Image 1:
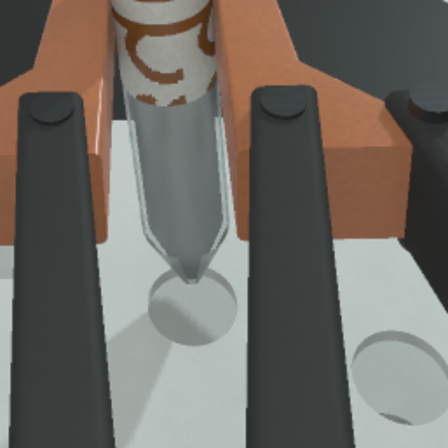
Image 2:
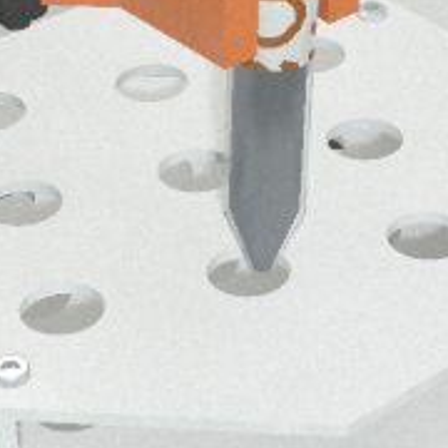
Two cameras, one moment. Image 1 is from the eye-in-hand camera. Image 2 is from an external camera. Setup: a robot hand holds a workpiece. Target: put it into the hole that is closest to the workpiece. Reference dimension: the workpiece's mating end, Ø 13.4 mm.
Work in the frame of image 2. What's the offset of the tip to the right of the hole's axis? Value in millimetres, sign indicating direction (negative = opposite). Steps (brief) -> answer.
Tip at (261, 271), hole at (248, 271)
Gap along the axis ≈ 2.0 mm
Pushed straight in, it lands at (261, 280)
Its miss has a component of 12.8 px right
Scale that way ≈ 6.08 px/mm
Offset = 12.8 / 6.08 = 2.1 mm
Answer: 2.1
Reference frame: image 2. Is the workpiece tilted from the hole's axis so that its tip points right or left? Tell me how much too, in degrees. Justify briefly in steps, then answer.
Tip at (261, 271)
30 mm back along its center line: (268, 113)
If it were straight, that would be at (258, 115)
The difference has a component of 10.1 px right
At about 6.47 px/mm, that's 10.1 / 6.47 = 1.6 mm
Its top leans asin(1.6 / 30) = 3° that way, so its tip points left
Answer: 3° left
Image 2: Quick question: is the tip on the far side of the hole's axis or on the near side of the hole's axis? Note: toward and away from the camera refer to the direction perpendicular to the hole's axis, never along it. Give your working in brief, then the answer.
Image 2: tip at (261, 271), hole at (248, 271)
Image 1: tip at (191, 275), hole at (192, 303)
Let g be the gap along the axis, d the offset away from image 2's camera, and s the offset to the right in image 2
s ≈ 2.1 mm
In image 2 it looks 0.0 mm out along the axis: 0.8 g + 0.6 d = 0.0
In image 1 it looks 4.0 mm out along the axis: 0.59 g - 0.65 d + 0.49 s = 4.0
Solving: g = 2.0 mm, d = -2.7 mm
Answer: Near side
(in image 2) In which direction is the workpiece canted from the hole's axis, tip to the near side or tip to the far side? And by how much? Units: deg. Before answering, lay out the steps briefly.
If it were straight, the workpiece would be seen about 53° from end-on
It's seen about 55° from end-on
Its top leans 55 - 53 = 2° to the far side, so its tip points to the near side
Answer: 2° to the near side
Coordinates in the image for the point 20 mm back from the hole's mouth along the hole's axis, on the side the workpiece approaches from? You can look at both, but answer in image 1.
(189, 213)
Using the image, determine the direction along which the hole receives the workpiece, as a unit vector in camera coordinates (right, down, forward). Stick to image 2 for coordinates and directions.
[0.04, 0.81, 0.59]
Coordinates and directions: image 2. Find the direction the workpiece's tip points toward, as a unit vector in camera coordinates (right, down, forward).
[-0.02, 0.82, 0.57]
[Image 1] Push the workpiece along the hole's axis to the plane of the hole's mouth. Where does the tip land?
(191, 283)
